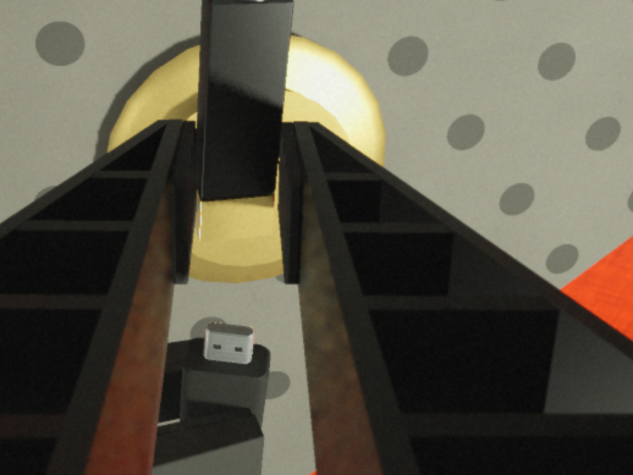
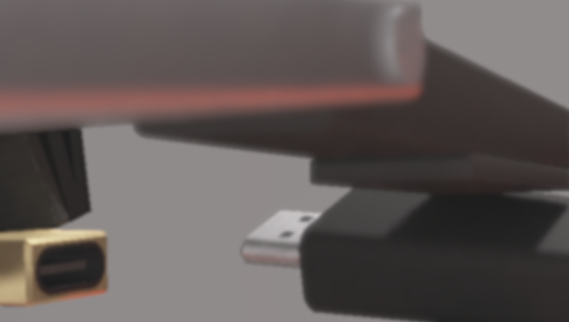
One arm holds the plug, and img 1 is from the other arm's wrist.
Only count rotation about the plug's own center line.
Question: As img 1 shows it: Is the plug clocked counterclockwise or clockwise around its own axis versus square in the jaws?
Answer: clockwise

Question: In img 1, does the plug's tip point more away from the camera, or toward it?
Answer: toward

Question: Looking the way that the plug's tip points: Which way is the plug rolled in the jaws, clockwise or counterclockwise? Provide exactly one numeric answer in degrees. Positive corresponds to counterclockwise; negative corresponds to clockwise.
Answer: 23

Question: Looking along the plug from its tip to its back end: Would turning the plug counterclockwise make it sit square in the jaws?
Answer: yes

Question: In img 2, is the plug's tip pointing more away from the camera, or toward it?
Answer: away
